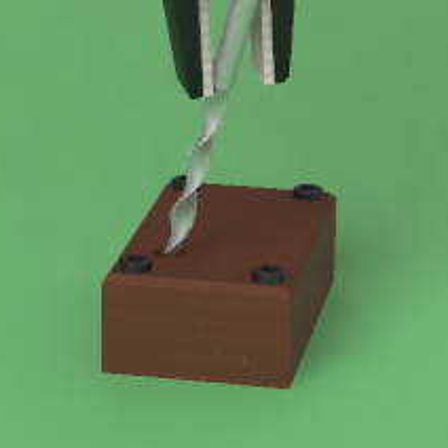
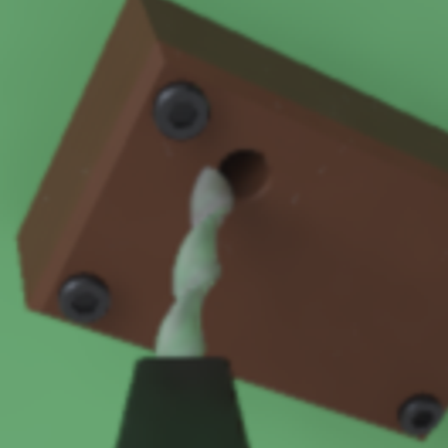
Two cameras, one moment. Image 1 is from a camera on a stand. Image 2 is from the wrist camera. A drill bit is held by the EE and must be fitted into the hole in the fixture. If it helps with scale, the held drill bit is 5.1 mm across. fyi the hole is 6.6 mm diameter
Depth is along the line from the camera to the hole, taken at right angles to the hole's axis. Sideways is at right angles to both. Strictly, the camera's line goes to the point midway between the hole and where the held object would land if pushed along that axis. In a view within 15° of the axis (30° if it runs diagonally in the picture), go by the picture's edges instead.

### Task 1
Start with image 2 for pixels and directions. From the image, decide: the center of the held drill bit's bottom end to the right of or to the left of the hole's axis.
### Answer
left

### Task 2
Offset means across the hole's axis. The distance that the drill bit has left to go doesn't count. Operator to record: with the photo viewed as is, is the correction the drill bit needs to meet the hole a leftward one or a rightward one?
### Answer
Rightward

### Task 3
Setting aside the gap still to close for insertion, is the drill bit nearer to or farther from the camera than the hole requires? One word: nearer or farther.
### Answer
nearer

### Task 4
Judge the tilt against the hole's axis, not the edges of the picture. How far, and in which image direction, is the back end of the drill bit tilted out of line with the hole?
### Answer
20° to the left

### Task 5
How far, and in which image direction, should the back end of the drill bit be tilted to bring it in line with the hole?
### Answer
20° to the right

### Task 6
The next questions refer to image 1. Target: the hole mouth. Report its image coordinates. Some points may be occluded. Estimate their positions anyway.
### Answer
[168, 251]

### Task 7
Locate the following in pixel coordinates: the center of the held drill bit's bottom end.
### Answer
[172, 249]

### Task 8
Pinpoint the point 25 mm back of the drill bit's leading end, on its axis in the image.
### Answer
[202, 146]

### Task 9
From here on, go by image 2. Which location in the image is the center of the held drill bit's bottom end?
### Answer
[217, 184]

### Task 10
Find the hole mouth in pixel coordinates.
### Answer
[243, 175]

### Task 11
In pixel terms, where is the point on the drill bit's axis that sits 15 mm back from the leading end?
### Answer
[199, 263]

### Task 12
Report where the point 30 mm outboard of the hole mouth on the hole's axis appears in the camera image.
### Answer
[304, 310]

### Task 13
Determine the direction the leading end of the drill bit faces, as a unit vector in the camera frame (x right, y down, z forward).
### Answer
[0.15, -0.74, 0.65]

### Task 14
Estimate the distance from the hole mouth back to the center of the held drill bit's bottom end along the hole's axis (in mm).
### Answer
1.8

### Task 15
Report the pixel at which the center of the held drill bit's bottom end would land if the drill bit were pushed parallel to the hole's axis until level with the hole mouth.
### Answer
[214, 177]

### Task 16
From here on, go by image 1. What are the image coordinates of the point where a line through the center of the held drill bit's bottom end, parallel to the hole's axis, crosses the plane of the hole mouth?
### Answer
[172, 257]

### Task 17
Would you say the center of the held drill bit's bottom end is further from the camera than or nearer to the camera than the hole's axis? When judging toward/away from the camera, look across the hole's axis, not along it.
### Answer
nearer

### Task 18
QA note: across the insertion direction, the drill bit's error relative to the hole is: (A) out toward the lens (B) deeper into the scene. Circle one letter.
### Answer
A

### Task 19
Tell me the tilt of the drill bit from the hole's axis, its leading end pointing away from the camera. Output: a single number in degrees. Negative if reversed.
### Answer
15
